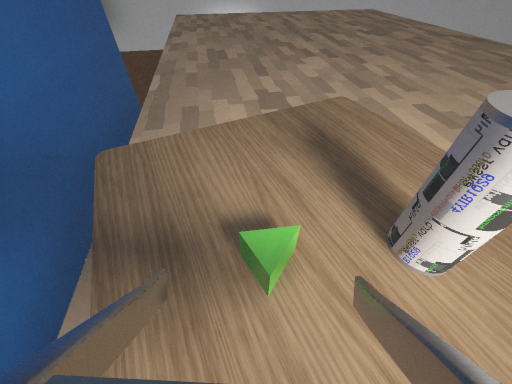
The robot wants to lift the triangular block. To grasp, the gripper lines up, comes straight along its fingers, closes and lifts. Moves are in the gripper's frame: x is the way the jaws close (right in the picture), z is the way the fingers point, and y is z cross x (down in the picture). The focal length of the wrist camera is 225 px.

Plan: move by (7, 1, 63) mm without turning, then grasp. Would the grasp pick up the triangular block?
Yes

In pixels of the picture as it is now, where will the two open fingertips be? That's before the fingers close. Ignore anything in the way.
(205, 249) and (332, 253)

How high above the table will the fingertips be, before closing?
11 mm
